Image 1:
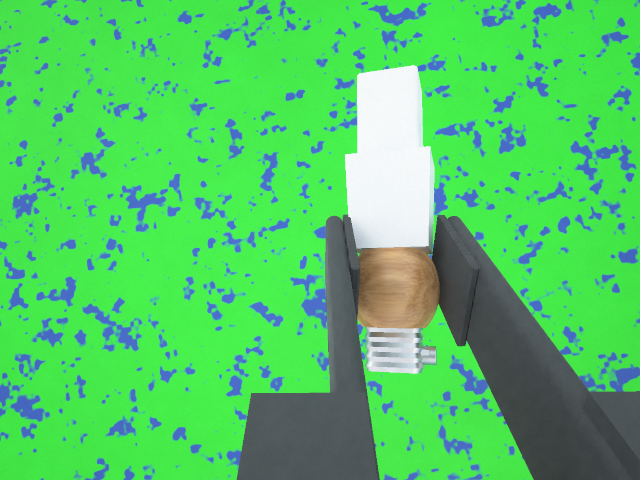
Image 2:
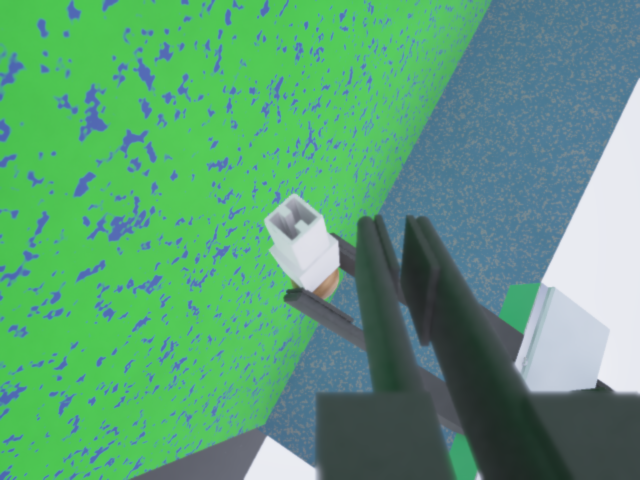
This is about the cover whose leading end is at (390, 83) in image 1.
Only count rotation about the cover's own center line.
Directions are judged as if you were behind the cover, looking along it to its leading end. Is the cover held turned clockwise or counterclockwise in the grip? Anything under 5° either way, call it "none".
Counterclockwise
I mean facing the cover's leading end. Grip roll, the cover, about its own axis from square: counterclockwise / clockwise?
Clockwise
